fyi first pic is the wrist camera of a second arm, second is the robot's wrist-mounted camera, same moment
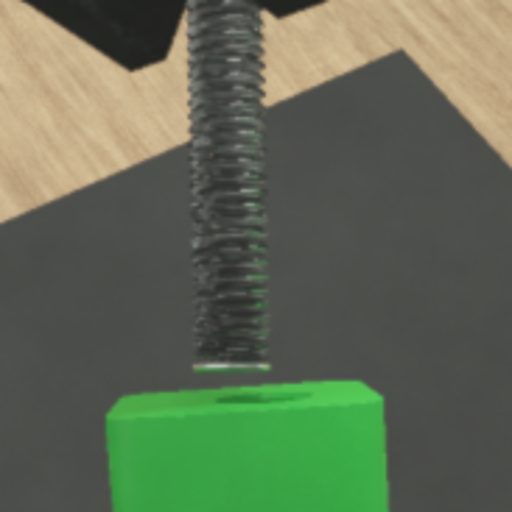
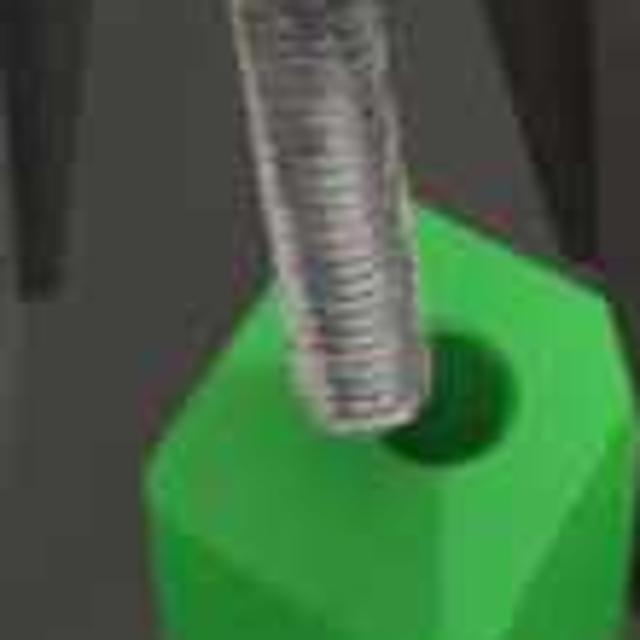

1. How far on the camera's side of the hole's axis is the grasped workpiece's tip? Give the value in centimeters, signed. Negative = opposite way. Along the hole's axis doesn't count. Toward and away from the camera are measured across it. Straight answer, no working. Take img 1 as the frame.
-0.31
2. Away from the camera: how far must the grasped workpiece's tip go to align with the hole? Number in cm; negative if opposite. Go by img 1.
-0.31
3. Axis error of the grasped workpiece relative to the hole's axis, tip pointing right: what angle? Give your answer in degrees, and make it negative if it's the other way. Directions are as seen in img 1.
-3
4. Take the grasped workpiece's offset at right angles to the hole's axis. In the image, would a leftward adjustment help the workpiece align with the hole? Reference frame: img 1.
No
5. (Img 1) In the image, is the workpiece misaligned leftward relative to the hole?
Yes
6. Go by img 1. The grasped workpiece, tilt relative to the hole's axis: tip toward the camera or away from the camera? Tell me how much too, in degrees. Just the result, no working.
8° toward
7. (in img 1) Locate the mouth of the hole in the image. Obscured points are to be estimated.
(264, 397)
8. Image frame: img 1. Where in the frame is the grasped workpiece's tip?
(231, 370)
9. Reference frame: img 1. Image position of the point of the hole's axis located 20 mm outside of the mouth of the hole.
(250, 189)
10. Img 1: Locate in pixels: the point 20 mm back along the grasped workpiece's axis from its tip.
(228, 171)
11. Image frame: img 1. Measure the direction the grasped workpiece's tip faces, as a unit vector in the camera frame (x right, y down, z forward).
[0.02, 1.00, 0.01]
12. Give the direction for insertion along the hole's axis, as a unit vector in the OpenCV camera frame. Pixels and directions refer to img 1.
[0.07, 0.99, 0.14]
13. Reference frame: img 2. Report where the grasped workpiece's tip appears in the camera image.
(363, 380)
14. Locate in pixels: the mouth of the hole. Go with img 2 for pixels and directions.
(436, 391)
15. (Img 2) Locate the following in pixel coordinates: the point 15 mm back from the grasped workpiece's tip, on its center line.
(336, 201)
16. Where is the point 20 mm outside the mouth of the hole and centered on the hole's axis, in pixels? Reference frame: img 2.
(438, 184)
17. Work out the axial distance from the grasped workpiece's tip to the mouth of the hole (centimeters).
0.26
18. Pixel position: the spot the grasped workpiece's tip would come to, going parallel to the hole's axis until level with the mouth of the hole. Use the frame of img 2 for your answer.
(364, 405)
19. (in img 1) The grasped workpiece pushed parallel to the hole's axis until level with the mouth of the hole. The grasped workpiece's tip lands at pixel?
(233, 396)
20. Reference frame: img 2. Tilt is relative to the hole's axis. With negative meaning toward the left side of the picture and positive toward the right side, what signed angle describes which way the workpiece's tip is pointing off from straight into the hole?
+5°
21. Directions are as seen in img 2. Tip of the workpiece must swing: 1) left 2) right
1
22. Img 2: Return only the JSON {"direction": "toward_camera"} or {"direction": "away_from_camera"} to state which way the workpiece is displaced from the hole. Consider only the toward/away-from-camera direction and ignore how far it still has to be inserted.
{"direction": "toward_camera"}
